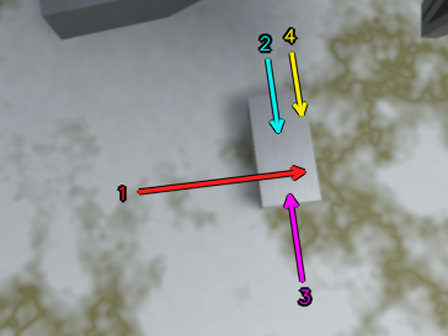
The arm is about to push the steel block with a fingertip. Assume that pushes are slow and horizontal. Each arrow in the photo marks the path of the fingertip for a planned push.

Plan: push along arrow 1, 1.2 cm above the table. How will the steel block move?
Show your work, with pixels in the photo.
The push goes from [139, 191] to [303, 171].
In the photo, it goes mostly right.
The center of mass is at [281, 151].
The push's line passes below the center of mass.
Pushing right, below the center of mass, turns it counterclockwise.
Answer: It slides, and turns counterclockwise by about 40° (seen from above).
